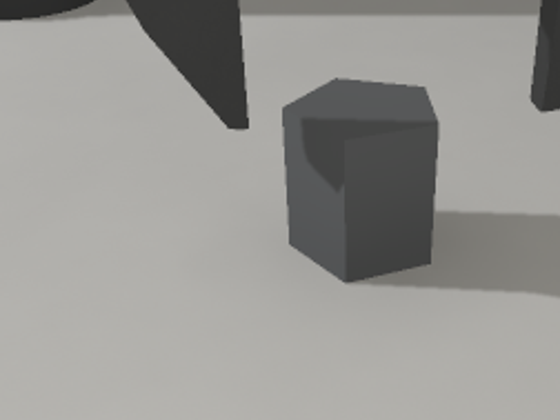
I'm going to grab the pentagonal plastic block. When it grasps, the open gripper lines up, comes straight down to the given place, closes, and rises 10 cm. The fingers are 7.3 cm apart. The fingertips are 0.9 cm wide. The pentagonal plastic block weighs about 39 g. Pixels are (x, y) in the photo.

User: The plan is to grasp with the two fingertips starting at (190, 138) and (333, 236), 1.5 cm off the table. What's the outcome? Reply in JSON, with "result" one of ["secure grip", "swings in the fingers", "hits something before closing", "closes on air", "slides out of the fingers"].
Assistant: {"result": "hits something before closing"}
